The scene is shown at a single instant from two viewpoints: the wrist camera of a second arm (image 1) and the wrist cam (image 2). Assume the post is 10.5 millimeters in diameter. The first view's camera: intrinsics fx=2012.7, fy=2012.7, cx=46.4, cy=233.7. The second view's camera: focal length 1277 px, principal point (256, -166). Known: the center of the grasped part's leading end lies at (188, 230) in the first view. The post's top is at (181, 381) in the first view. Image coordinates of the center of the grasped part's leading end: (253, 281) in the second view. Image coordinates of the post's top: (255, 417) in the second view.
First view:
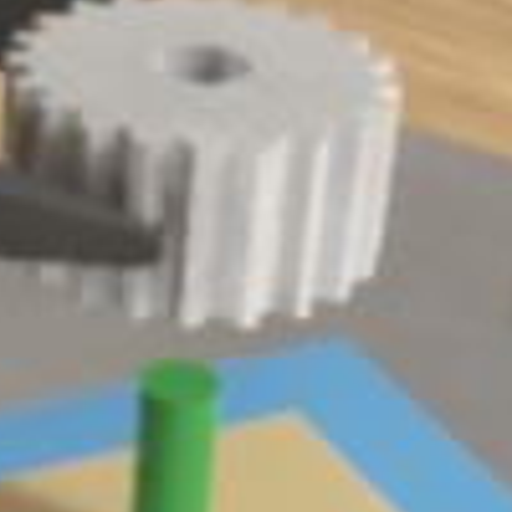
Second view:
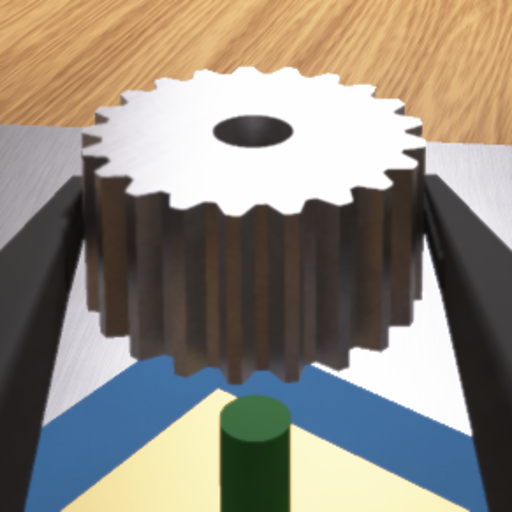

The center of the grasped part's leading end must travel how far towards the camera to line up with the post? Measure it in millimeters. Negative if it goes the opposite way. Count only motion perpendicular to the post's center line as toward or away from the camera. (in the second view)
-1

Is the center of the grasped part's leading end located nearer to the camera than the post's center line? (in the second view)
Yes
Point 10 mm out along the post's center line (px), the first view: (187, 314)
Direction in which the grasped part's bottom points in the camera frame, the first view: [-0.04, 0.88, 0.48]
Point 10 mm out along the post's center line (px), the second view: (254, 354)
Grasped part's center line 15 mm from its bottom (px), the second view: (253, 181)
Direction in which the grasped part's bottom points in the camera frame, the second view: [0.00, 0.98, 0.20]
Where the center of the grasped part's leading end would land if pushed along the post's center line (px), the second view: (254, 421)
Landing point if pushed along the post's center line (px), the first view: (175, 379)
